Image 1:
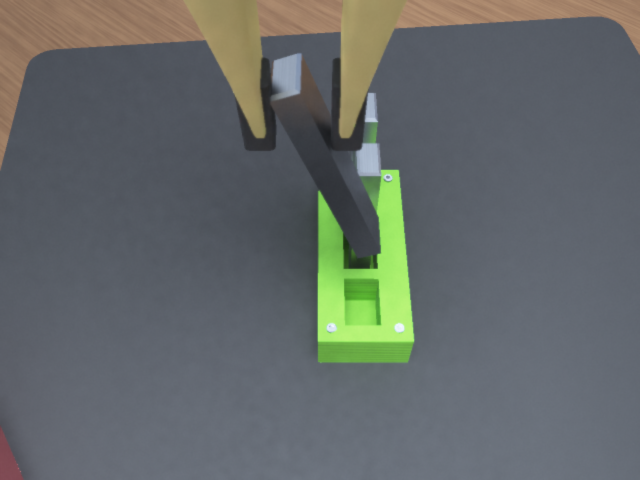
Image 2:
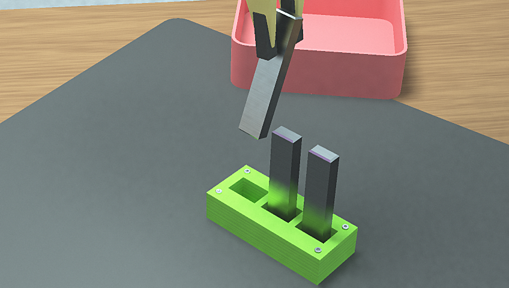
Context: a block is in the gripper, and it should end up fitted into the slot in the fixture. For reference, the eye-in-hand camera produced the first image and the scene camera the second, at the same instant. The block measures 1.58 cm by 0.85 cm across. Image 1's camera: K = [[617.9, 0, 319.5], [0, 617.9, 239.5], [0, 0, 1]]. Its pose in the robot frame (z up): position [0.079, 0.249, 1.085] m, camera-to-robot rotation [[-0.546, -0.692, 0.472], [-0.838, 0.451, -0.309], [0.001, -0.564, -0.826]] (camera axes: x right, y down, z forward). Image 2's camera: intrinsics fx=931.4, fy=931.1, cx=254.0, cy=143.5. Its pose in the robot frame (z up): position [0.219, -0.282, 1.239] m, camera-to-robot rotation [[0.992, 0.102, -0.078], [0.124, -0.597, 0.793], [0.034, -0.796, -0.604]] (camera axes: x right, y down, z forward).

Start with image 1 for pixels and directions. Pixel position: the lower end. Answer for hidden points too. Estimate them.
(369, 239)
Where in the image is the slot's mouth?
(362, 301)
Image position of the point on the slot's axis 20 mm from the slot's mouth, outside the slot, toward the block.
(365, 276)
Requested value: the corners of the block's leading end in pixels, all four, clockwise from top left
(359, 225), (377, 221), (379, 253), (361, 256)
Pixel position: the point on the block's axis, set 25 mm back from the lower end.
(347, 196)
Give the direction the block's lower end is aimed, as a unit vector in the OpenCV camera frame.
[0.34, 0.55, 0.76]
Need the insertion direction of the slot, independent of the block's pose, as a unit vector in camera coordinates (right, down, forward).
[0.00, 0.56, 0.83]
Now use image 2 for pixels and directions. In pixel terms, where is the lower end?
(252, 134)
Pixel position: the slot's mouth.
(248, 190)
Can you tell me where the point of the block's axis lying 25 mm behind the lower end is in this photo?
(263, 96)
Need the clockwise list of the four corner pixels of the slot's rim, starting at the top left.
(228, 187), (243, 177), (269, 192), (254, 203)
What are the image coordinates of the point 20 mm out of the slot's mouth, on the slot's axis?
(249, 165)
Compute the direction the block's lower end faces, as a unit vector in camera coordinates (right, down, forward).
[-0.27, 0.89, 0.36]
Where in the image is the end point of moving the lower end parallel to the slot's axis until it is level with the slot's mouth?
(249, 190)
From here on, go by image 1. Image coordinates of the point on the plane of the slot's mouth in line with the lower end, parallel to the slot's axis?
(362, 299)
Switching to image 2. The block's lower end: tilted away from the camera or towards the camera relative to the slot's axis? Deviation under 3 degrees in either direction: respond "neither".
Towards
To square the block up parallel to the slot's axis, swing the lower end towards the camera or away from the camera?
Away
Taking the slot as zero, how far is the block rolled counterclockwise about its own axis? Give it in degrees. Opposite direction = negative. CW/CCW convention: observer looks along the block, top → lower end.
+0.2
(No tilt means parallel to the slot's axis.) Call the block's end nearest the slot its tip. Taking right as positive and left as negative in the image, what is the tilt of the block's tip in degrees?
-13.6°
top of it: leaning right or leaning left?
right
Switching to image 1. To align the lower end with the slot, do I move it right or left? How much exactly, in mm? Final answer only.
0.1 mm right
